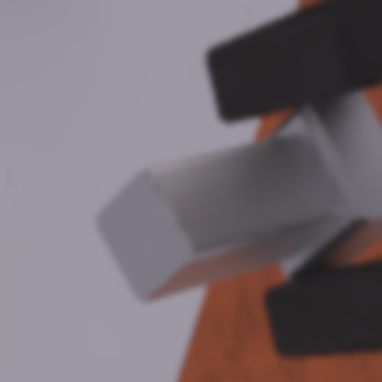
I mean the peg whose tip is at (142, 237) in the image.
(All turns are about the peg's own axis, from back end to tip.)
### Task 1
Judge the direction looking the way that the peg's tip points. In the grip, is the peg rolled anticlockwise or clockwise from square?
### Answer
Clockwise

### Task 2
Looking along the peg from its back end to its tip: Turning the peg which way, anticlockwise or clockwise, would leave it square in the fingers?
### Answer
Anticlockwise

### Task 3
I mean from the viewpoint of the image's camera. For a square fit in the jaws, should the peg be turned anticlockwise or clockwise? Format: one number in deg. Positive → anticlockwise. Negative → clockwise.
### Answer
-21
